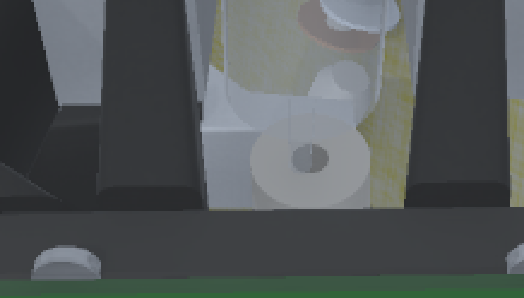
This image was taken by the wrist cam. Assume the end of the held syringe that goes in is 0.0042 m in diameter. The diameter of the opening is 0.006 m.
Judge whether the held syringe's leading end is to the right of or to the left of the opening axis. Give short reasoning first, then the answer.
Leading end at (300, 165), opening at (310, 158)
Gap along the axis ≈ 0.2 mm
Pushed straight in, it lands at (300, 166)
Its miss has a component of 10.4 px left
Scale that way ≈ 6.27 px/mm
Offset = 10.4 / 6.27 = 1.7 mm
Final answer: Left
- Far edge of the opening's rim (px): (309, 144)
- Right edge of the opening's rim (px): (328, 157)
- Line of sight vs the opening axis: 41°
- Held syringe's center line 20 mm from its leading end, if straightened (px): (296, 74)
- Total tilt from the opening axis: 2°
